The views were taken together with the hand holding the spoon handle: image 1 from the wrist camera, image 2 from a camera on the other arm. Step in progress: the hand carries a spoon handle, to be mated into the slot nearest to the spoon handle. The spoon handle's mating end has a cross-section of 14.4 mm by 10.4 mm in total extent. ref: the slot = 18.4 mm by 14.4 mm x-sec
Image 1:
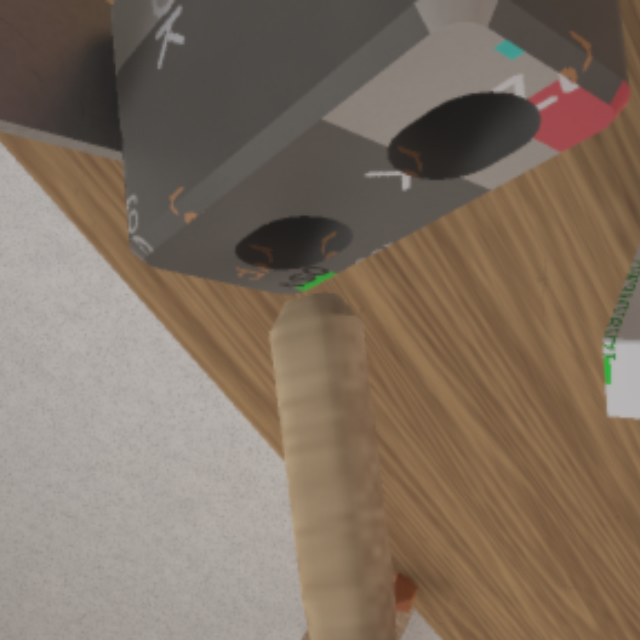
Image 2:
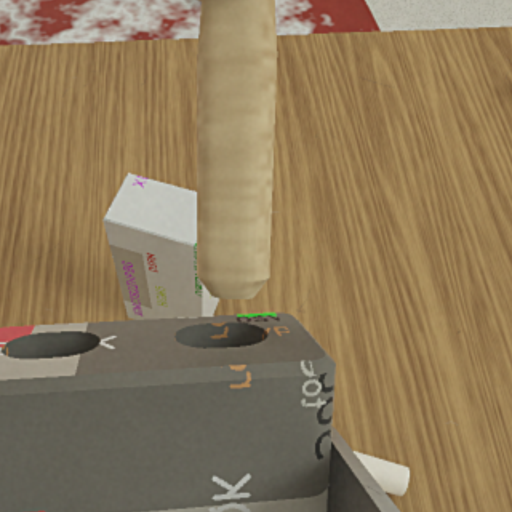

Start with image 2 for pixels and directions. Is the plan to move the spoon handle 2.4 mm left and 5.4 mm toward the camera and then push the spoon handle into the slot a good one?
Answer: No. Swing the spoon handle's tail end 4° toward the camera, pivoting on its leading end. Roll it 21° counterclockwise, as seen from its tail end. Then make that move, and slide it straight in.
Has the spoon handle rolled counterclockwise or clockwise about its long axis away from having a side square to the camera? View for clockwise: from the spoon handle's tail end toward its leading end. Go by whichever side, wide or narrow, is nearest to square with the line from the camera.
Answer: Clockwise
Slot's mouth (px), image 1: [293, 244]
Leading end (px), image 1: [312, 301]
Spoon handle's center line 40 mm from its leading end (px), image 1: [344, 567]
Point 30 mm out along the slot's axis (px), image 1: [313, 453]
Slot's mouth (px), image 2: [221, 334]
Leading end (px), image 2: [232, 295]
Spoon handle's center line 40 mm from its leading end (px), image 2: [236, 79]
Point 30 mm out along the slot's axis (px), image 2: [219, 175]
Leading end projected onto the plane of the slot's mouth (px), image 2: [232, 325]
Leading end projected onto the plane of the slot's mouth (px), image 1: [308, 259]
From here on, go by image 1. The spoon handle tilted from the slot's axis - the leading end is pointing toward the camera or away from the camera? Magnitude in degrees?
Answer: Toward, 3°
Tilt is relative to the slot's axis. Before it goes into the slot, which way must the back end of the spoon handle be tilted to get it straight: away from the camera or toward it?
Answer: The back end must be tilted 3° toward the camera.
